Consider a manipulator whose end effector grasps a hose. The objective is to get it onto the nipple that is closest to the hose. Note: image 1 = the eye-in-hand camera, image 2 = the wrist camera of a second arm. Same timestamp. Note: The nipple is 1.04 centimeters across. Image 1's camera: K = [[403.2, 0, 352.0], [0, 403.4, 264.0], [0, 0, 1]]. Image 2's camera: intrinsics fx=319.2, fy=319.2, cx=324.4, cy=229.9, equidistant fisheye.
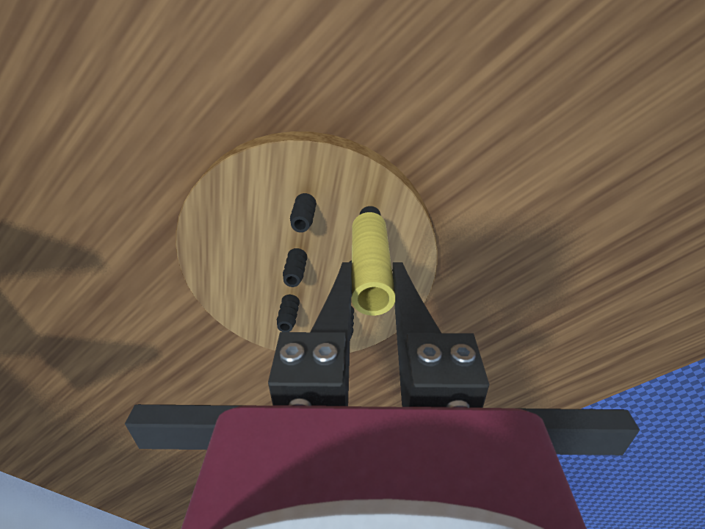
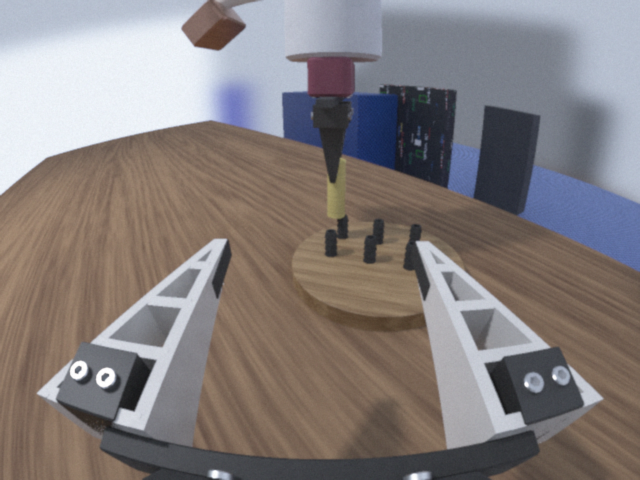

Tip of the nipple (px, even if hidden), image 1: (370, 237)
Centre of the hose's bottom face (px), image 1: (369, 227)
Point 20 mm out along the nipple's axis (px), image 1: (371, 263)
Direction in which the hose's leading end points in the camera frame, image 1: [0.00, -0.58, 0.81]
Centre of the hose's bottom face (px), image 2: (336, 215)
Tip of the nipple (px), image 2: (342, 215)
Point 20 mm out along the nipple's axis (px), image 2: (343, 193)
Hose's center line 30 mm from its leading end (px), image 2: (336, 182)
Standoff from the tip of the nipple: 0 mm
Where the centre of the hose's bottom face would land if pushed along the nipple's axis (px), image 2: (336, 215)
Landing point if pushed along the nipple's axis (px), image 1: (369, 226)

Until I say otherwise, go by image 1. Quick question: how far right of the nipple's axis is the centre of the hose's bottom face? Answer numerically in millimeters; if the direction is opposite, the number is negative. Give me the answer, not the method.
-1

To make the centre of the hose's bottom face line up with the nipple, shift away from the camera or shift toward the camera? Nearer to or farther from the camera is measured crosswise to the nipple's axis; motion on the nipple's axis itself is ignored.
Away

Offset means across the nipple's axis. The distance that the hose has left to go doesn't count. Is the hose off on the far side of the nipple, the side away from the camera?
No

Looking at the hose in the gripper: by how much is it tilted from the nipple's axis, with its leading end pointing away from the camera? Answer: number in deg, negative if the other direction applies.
-0.2
